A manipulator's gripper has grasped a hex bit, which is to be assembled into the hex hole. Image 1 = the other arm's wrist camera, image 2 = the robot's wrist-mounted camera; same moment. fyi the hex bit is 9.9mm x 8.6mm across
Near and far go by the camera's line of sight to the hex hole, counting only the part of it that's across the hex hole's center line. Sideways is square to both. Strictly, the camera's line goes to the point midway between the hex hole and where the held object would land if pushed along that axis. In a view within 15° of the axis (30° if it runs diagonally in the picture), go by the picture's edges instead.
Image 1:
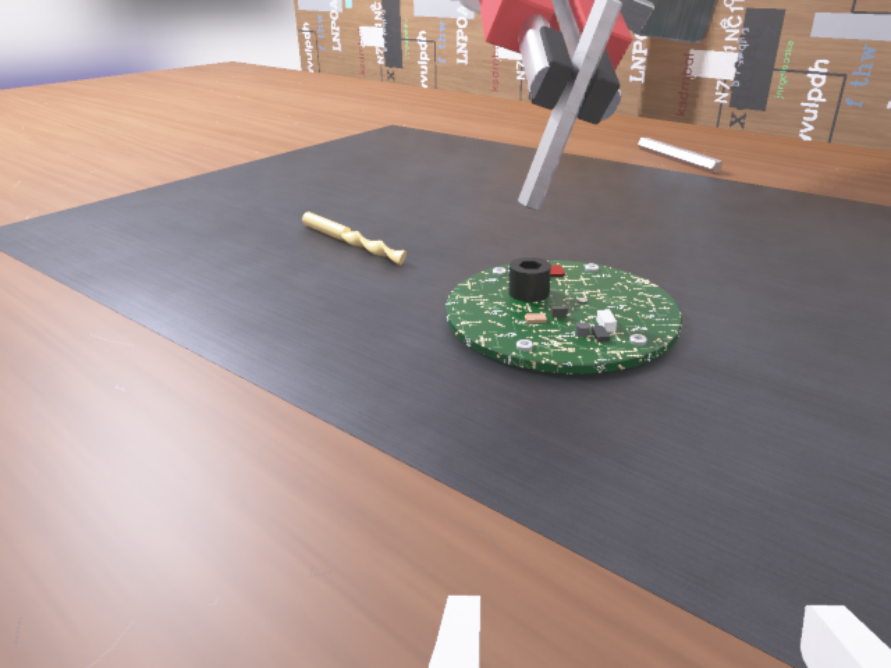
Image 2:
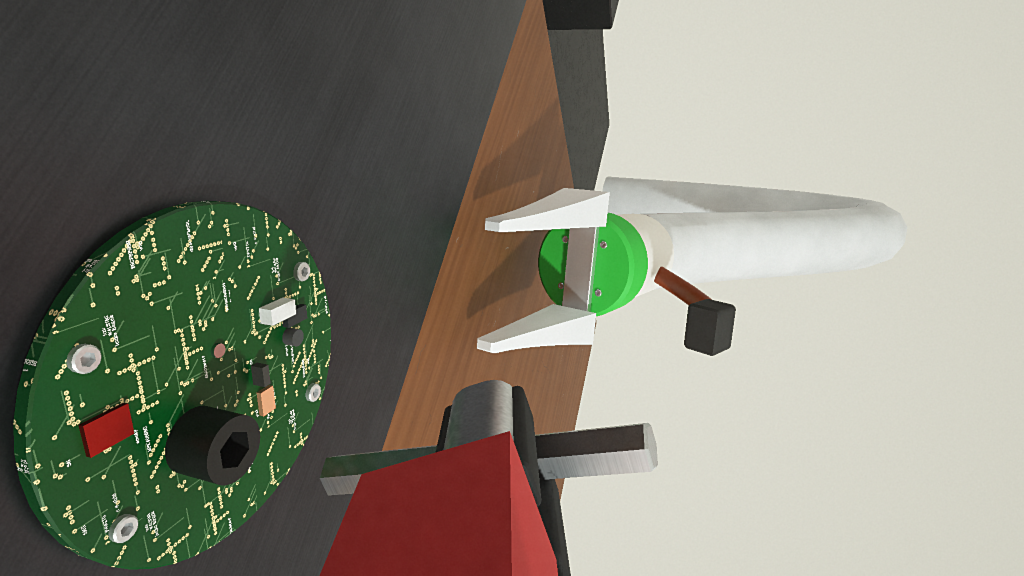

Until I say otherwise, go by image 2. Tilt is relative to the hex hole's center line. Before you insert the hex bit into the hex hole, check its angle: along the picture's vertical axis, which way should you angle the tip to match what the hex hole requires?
Up
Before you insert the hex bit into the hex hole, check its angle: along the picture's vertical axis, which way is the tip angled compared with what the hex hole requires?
Down
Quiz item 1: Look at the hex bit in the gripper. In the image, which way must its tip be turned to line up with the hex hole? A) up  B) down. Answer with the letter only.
A
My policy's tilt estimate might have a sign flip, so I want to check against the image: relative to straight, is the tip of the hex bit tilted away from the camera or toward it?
The tip is tilted away from the camera.
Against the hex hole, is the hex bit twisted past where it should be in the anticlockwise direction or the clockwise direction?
anticlockwise
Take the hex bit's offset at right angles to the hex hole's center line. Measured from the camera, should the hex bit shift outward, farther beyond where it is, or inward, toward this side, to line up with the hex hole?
Inward
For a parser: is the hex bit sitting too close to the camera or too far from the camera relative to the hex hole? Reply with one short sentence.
It is too far from the camera.
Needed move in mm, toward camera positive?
3.4 mm
